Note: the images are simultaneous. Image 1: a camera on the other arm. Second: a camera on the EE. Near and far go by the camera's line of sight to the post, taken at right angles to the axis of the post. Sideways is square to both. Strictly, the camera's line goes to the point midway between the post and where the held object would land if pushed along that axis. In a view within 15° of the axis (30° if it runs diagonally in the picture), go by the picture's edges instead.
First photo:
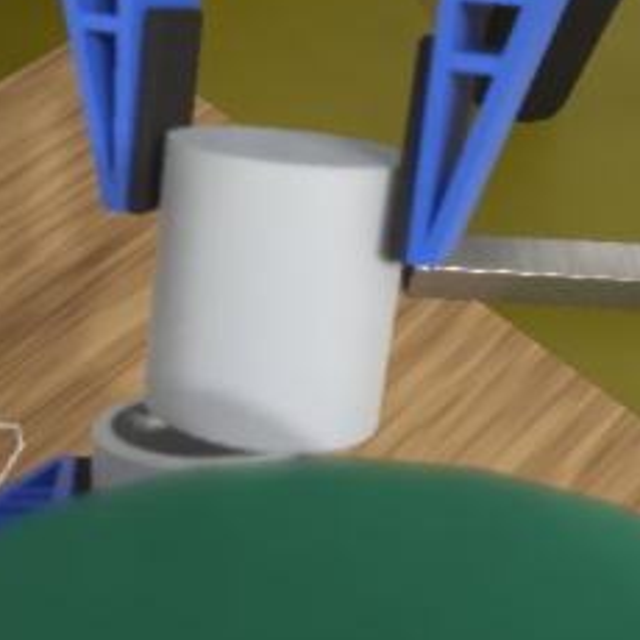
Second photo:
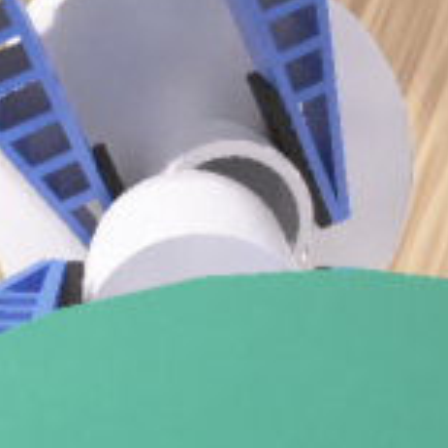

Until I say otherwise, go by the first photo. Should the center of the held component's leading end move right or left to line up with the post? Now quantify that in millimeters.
7.0 mm left

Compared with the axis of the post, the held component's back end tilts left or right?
right

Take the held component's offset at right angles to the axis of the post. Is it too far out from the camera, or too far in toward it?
Too far out from the camera, 3.3 mm.

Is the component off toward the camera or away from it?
away
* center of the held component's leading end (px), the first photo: (258, 407)
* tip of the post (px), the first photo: (193, 425)
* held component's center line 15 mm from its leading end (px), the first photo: (274, 276)
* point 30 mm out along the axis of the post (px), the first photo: (199, 148)
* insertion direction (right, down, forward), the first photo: [0.00, 0.96, 0.27]
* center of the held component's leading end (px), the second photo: (188, 268)
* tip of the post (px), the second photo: (231, 224)
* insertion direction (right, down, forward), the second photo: [-0.10, -0.14, 0.99]
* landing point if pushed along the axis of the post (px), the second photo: (187, 265)
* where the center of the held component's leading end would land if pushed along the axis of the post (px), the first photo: (258, 417)
